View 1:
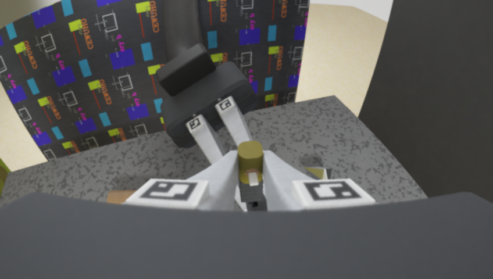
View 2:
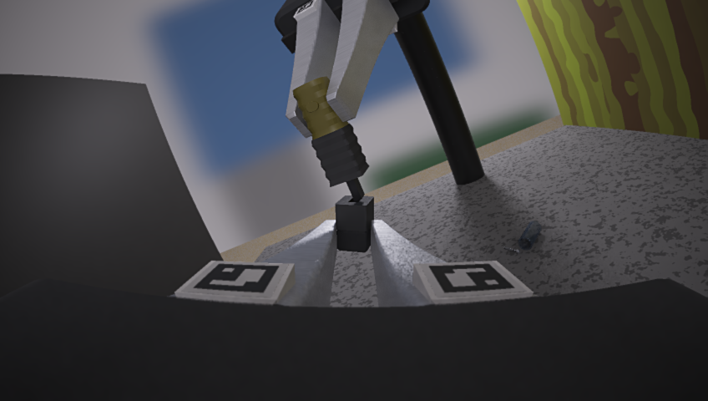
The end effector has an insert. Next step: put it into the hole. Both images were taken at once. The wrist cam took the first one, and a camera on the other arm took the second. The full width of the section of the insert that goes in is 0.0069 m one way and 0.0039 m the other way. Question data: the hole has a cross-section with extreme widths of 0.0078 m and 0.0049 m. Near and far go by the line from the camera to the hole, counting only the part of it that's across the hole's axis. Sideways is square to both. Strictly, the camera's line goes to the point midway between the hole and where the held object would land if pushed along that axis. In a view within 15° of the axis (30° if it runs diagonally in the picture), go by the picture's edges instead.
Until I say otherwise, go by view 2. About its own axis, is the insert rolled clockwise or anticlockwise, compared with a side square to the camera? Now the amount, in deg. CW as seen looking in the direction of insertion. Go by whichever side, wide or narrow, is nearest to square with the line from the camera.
Hard to tell from this view: probably between 37° clockwise and 4° clockwise. I'd look again from closer, or from another side.
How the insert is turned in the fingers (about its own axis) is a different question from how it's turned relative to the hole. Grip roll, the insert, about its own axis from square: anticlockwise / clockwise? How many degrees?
Can't tell exactly from this view: somewhere between 0° and 33° anticlockwise. I'd look again from closer, or from another side.
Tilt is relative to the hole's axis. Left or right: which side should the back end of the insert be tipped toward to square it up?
Right
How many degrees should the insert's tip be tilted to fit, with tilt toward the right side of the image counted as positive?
-21°
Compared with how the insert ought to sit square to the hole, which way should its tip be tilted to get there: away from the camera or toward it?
Toward it
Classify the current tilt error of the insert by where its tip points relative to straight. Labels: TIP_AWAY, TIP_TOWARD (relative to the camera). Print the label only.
TIP_AWAY
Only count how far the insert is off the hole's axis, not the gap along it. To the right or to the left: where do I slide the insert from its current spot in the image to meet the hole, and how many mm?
To the left, 2.3 mm
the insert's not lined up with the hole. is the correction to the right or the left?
to the left
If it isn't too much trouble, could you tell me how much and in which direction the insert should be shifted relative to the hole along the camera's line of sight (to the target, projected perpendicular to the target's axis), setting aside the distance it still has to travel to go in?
2.5 mm away from the camera
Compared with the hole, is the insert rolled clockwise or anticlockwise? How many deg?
Hard to tell from this view: somewhere between 28° clockwise and 5° anticlockwise. A closer look or another angle would help.
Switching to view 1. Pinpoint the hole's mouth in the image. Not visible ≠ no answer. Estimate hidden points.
[254, 202]
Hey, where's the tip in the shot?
[250, 200]
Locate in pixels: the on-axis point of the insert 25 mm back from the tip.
[250, 182]
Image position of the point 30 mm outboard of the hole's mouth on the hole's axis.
[241, 186]
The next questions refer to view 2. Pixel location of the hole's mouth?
[355, 200]
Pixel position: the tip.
[359, 197]
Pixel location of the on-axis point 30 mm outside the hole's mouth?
[353, 138]
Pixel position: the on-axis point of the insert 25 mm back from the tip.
[339, 150]
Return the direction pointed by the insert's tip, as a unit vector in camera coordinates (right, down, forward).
[0.39, 0.89, 0.25]
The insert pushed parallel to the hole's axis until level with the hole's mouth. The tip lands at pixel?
[359, 201]
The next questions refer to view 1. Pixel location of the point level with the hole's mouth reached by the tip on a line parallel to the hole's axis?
[251, 201]
